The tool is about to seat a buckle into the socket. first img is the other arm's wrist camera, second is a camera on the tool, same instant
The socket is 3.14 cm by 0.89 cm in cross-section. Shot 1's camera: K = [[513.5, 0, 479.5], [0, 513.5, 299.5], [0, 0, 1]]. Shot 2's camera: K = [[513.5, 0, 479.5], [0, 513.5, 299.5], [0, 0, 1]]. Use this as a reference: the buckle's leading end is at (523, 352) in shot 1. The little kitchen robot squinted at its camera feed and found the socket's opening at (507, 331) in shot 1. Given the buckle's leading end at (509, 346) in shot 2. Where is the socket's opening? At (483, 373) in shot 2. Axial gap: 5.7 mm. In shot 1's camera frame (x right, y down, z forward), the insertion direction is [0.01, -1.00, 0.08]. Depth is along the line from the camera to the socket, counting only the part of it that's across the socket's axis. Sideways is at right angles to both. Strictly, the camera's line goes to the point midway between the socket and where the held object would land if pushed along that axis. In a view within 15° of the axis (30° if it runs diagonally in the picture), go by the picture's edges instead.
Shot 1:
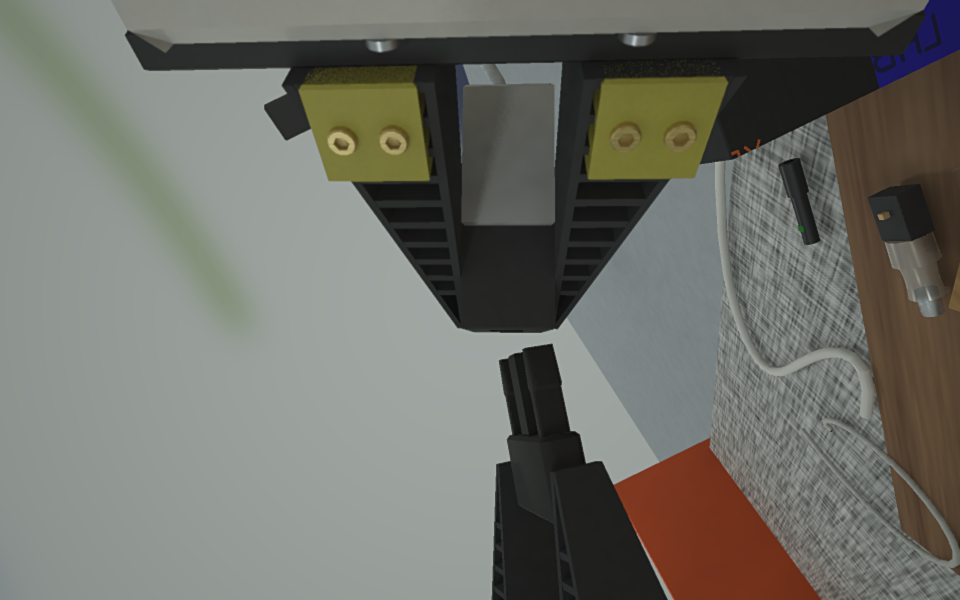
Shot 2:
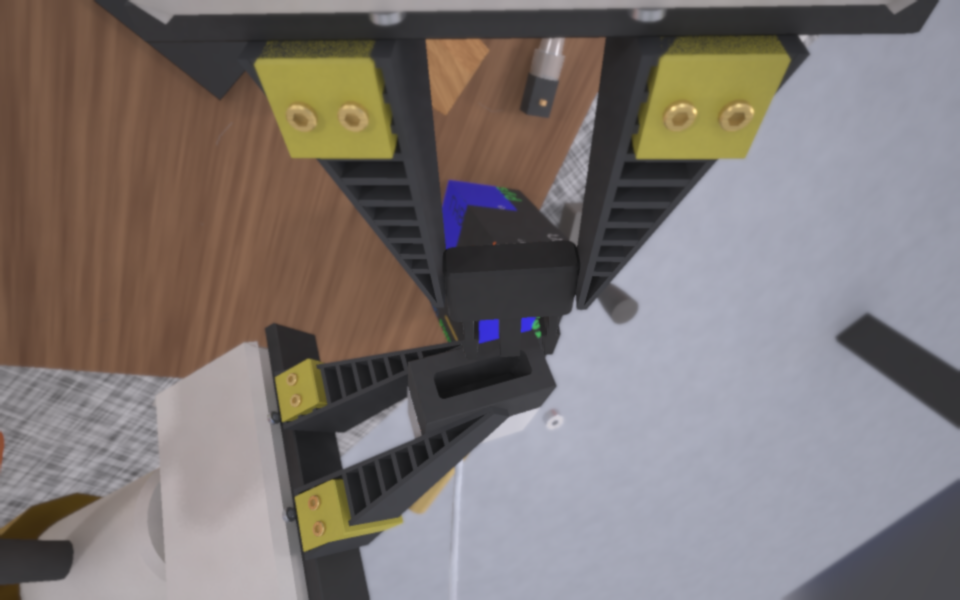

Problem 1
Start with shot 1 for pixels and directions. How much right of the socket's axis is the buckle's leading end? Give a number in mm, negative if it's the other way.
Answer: +4.3
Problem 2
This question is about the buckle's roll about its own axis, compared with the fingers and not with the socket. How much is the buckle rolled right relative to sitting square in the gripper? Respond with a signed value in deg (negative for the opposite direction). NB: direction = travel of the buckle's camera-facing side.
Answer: -5.6
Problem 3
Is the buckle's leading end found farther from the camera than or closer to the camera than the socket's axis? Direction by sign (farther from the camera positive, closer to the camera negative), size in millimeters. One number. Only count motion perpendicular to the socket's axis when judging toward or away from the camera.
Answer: +9.4
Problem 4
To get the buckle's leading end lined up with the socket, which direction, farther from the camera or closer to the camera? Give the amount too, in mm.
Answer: Closer, 9.4 mm
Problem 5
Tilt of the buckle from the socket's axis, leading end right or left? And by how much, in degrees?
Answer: Left, 11.0 degrees
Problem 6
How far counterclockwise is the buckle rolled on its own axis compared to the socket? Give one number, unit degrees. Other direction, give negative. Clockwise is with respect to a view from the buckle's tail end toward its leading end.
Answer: -16.3
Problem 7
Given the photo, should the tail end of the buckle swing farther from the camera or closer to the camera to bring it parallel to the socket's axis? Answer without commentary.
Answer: Farther
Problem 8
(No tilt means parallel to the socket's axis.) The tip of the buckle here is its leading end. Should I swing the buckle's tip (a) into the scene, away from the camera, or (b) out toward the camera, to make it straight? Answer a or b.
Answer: b
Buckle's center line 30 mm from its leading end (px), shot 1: (544, 463)
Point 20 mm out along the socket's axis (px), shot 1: (507, 408)
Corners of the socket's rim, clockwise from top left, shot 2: (431, 373), (524, 348), (533, 373), (439, 400)
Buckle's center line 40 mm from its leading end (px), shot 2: (510, 263)
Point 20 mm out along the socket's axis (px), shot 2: (492, 348)
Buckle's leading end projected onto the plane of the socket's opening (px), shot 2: (505, 353)
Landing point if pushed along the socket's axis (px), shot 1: (523, 332)
